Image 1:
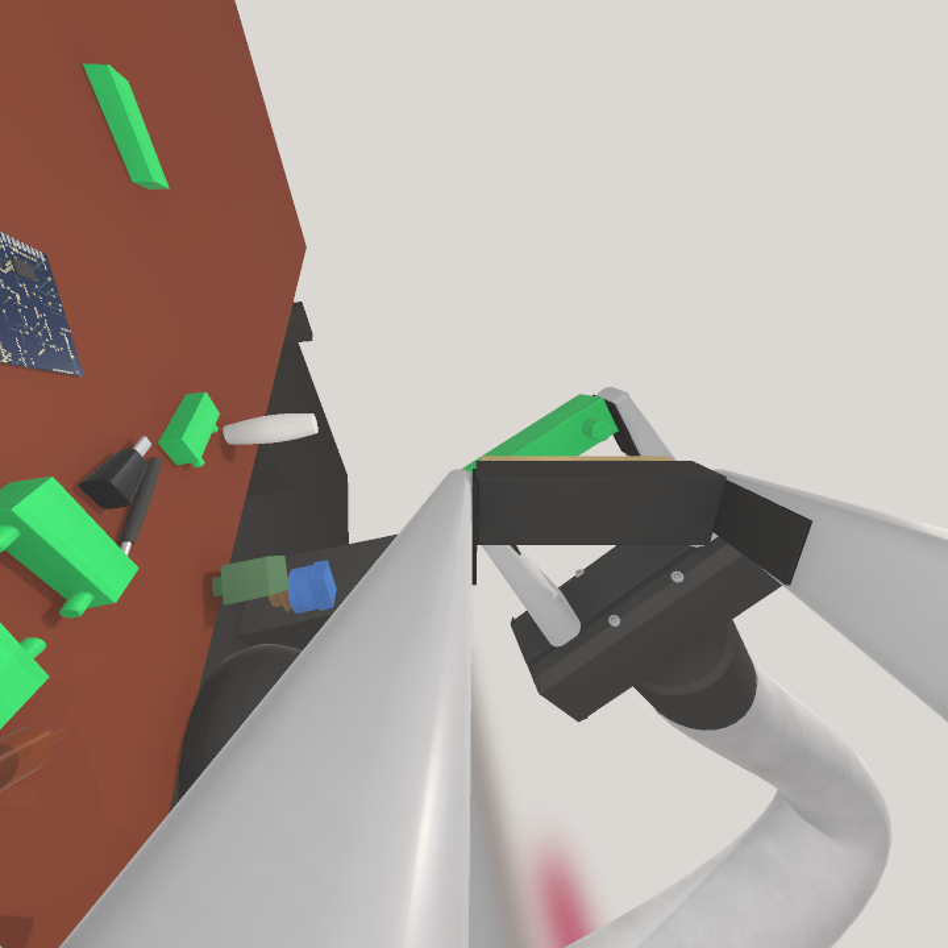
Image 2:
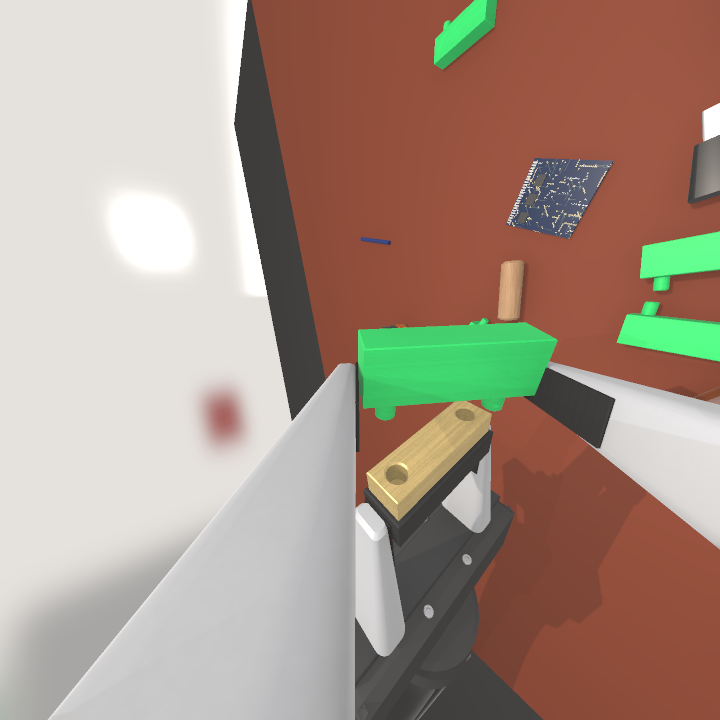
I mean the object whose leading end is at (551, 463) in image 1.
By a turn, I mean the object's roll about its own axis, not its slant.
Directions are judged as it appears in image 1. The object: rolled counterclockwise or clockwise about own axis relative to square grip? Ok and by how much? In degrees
Clockwise, 6°
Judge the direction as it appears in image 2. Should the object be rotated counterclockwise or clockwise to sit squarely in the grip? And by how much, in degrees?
Clockwise, 6°
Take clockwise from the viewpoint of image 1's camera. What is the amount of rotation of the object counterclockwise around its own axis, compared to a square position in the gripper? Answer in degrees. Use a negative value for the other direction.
-6
